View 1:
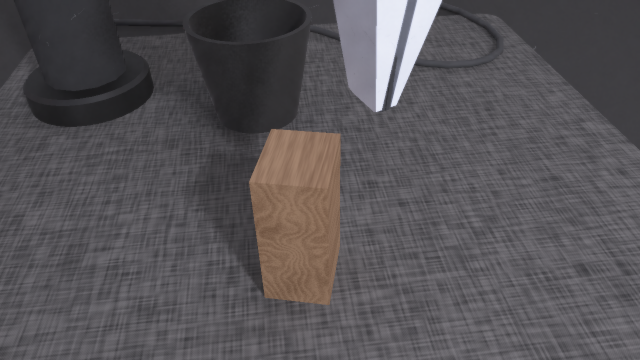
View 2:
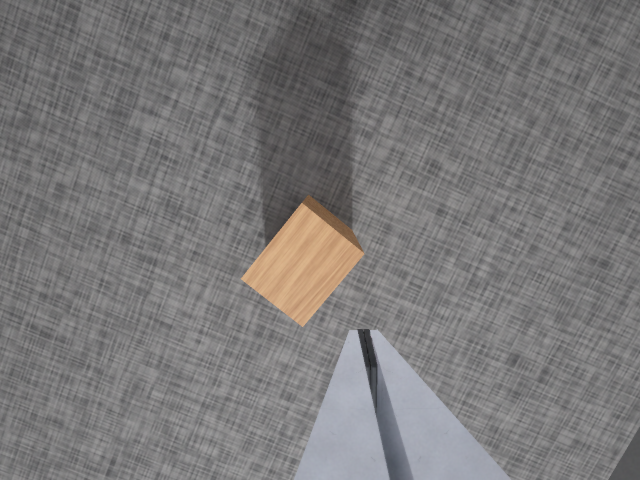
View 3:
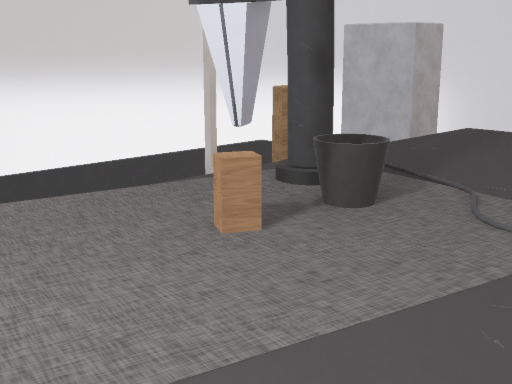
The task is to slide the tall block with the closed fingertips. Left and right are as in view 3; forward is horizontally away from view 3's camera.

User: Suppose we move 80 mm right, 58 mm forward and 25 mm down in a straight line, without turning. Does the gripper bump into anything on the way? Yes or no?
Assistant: No
